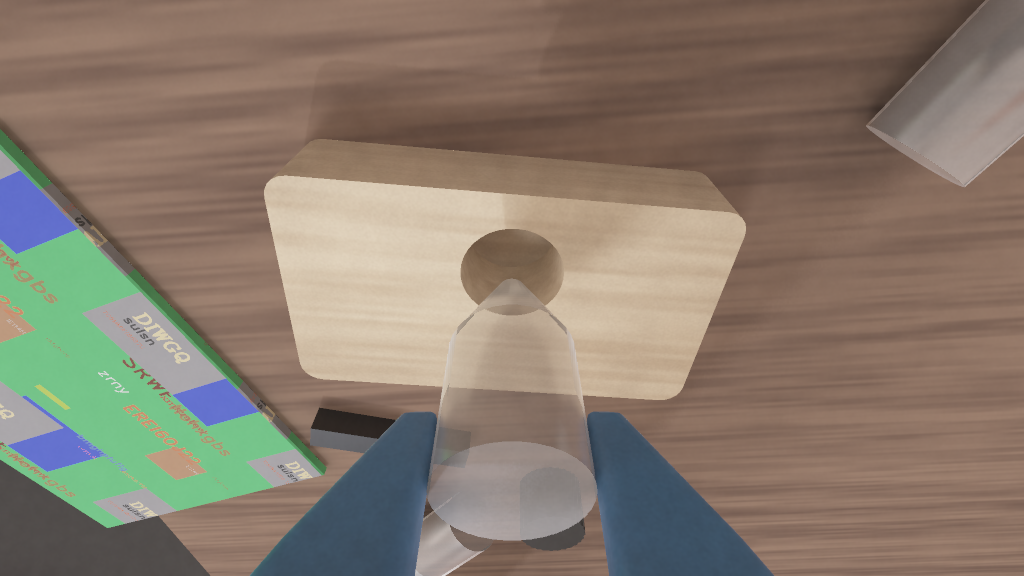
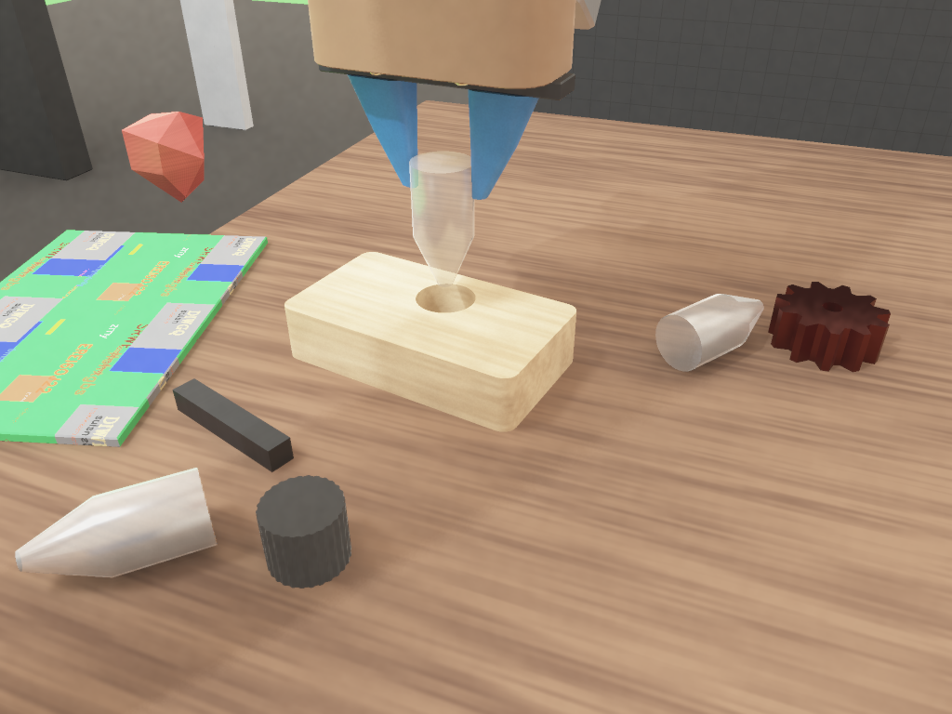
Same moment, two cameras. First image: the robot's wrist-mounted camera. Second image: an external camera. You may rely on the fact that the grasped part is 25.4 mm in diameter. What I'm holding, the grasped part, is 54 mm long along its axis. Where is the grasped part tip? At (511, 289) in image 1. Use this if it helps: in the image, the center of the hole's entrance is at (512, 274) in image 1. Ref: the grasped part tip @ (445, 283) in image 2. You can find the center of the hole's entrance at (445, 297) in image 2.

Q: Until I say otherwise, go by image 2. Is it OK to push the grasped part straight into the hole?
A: Yes. It's lined up and straight, so slide it straight in.

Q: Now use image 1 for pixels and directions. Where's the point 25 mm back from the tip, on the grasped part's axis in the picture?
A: (511, 362)

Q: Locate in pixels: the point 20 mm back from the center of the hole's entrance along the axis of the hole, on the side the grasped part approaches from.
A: (512, 325)

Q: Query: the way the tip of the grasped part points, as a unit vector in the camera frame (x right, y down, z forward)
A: [0.00, -0.57, 0.82]

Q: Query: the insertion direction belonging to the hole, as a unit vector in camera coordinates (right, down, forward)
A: [0.00, -0.57, 0.82]

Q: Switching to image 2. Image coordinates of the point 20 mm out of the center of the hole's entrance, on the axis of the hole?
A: (444, 255)

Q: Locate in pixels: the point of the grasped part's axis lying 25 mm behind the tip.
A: (443, 229)

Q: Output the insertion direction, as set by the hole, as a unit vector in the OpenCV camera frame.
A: [0.00, 0.84, 0.55]

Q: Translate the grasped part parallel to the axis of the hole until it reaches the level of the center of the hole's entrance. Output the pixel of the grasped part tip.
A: (445, 297)

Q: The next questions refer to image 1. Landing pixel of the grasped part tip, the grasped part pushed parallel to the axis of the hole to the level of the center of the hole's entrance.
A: (511, 274)
